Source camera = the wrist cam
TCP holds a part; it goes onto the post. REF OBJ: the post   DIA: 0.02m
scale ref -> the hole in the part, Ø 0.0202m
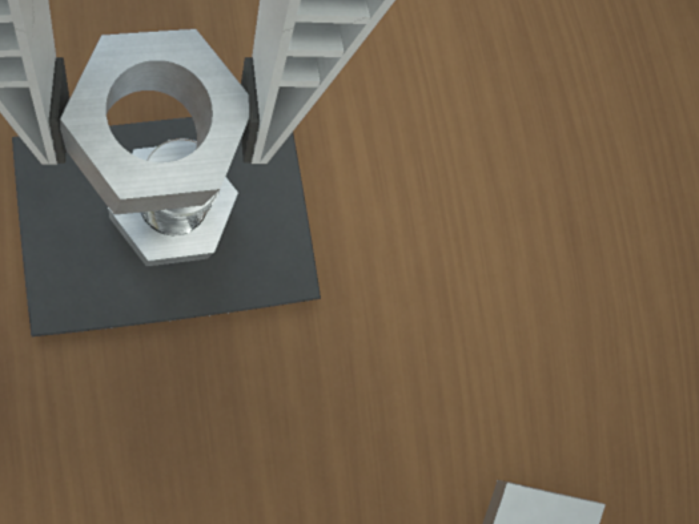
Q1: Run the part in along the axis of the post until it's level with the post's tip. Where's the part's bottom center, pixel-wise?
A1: [145, 163]
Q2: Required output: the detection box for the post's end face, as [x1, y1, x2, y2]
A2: [144, 140, 219, 213]
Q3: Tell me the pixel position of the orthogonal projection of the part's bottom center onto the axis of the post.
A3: [191, 151]
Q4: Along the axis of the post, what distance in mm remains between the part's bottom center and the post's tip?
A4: Hard to tell from nearly end-on: probably 18 to 37 mm. A look from the side would help.
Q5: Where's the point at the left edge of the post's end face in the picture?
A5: [144, 176]
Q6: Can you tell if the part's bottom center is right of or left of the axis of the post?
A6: Left
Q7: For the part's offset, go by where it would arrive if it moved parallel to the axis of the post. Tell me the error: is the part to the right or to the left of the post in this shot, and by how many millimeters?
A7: To the left, 9 millimeters
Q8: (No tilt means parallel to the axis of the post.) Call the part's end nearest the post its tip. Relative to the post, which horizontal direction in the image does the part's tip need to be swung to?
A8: Right
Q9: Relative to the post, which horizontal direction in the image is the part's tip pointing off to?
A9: Left
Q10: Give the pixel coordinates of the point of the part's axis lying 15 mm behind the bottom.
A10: [158, 113]
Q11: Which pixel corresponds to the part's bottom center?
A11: [149, 135]
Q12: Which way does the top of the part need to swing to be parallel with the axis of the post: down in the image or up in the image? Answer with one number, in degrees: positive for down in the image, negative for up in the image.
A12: 0
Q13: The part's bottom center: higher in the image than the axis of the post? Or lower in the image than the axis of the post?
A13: Higher
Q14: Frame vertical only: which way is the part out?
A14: Toward the top
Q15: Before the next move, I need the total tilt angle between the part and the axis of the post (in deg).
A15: 4°
